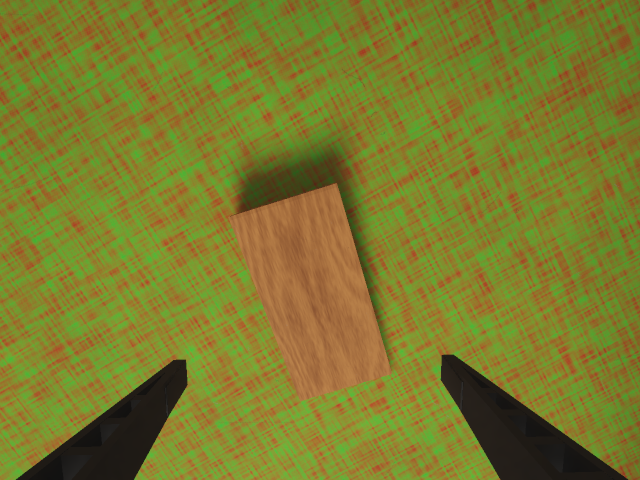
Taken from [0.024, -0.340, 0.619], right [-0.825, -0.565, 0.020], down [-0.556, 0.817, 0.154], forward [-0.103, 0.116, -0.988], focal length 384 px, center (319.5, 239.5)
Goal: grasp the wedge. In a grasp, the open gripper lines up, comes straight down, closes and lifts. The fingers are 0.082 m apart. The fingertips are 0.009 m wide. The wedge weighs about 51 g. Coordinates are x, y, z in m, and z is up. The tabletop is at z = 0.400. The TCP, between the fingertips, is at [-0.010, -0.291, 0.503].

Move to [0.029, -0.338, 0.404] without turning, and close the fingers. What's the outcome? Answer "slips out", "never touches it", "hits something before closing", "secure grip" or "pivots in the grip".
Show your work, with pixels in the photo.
Open fingertips: [228, 180] and [376, 178]
Their height above the table: 0.004 m
Way in: clear.
The fingers overlap it by 0.017 m from their tips.
They meet a corner or a slope.
That's too steep for friction to hold.
Answer: slips out

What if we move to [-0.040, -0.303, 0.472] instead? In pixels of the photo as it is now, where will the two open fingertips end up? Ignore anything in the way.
[290, 349] and [492, 345]

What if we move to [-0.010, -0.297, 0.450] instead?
[230, 305] and [410, 302]
